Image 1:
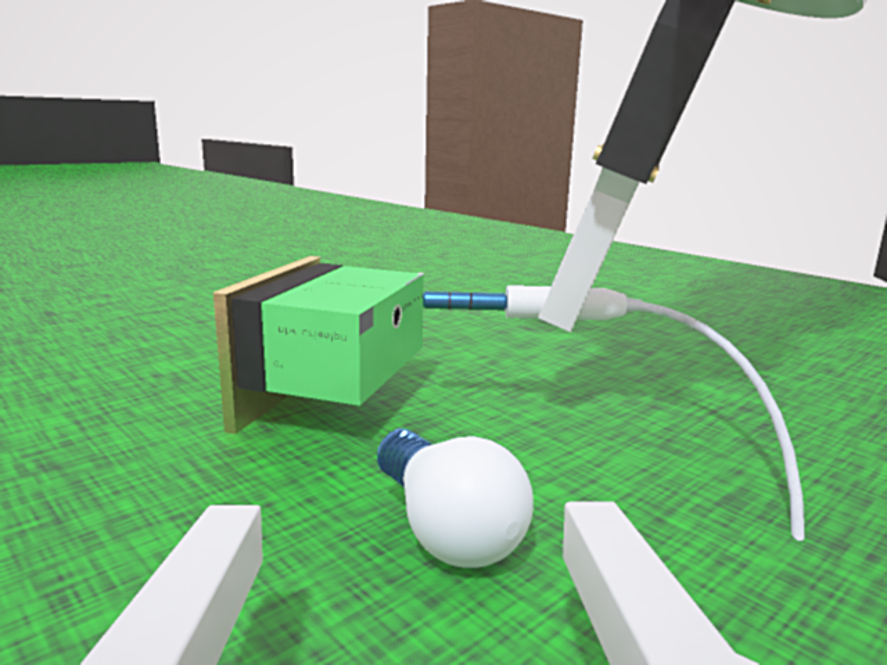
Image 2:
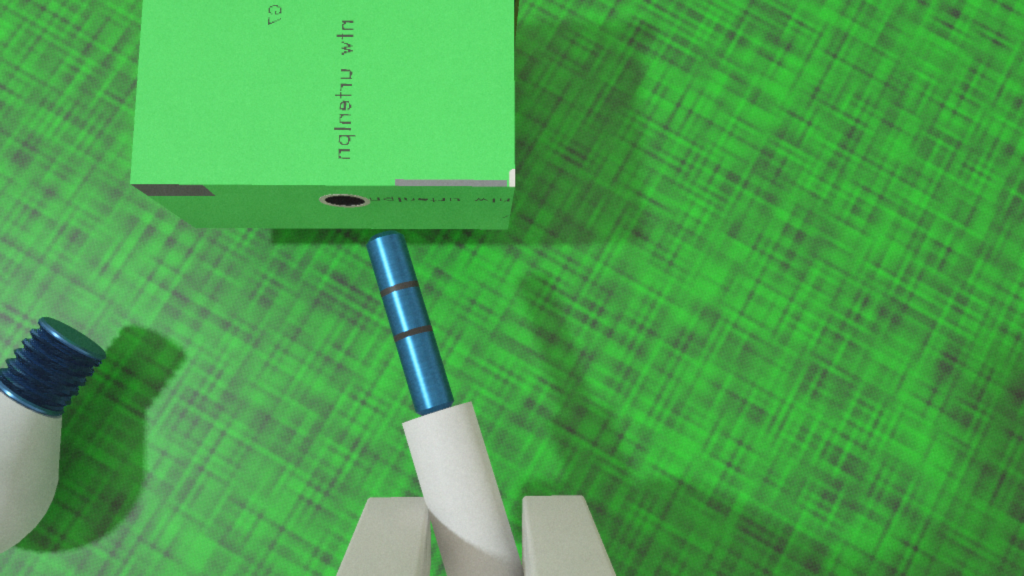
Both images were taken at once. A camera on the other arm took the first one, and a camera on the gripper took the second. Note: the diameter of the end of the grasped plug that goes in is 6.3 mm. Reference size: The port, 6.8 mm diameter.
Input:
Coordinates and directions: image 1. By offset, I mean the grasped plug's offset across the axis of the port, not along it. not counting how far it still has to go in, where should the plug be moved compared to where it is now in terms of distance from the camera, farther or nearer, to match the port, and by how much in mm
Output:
nearer, 5.5 mm
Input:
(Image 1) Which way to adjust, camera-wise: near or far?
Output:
Near.
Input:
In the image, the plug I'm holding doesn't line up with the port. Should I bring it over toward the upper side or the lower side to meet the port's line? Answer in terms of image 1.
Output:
lower
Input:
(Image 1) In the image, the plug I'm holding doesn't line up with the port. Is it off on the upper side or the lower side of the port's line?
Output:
upper
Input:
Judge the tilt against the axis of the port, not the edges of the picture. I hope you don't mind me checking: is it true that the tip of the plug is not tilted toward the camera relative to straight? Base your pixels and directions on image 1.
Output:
No
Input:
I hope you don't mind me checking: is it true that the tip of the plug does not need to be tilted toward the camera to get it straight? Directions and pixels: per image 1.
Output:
Yes
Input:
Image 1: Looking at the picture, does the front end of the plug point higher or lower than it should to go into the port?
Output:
lower
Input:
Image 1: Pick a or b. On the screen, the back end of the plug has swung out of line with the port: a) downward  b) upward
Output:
b
